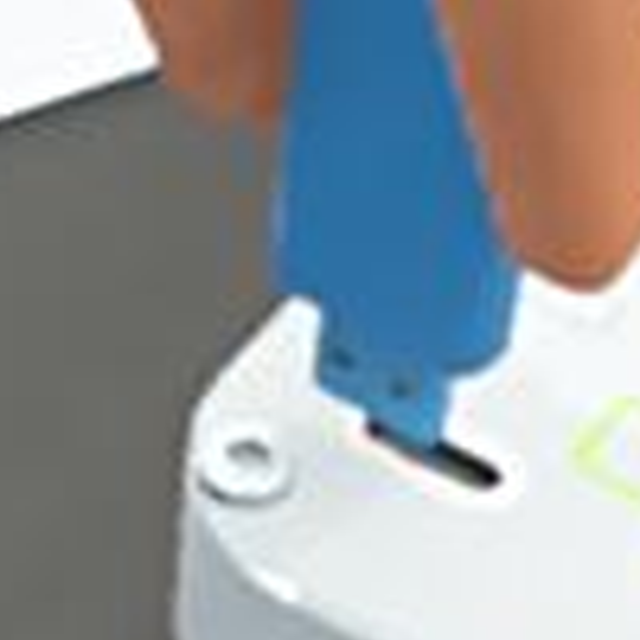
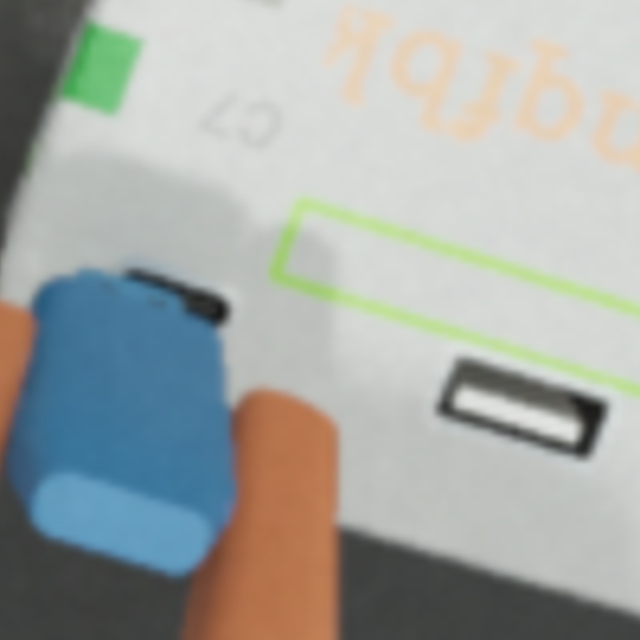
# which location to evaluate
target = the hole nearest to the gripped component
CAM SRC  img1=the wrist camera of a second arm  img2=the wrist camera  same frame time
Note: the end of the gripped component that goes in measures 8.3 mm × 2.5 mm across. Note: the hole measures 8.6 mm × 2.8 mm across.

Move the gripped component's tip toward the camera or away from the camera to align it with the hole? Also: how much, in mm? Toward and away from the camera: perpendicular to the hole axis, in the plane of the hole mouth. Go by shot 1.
Toward, 1 mm

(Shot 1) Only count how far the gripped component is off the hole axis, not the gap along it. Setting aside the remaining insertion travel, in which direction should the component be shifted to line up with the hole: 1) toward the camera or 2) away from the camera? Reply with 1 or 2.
1
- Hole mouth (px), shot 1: (433, 451)
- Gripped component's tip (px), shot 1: (378, 405)
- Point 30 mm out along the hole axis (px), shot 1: (495, 12)
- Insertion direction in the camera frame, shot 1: [0.00, 0.63, 0.78]
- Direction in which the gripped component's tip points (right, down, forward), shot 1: [0.00, 0.62, 0.78]
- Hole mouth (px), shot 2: (173, 299)
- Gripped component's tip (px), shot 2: (126, 295)
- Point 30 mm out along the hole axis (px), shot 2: (177, 463)
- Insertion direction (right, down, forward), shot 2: [-0.16, -0.14, 0.98]
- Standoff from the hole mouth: 2 mm
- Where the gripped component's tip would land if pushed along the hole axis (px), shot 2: (126, 288)
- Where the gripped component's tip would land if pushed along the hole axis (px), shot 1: (376, 426)

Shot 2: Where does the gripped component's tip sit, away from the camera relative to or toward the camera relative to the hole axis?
Toward

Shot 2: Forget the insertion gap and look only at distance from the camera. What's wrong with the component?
Too close to the camera.
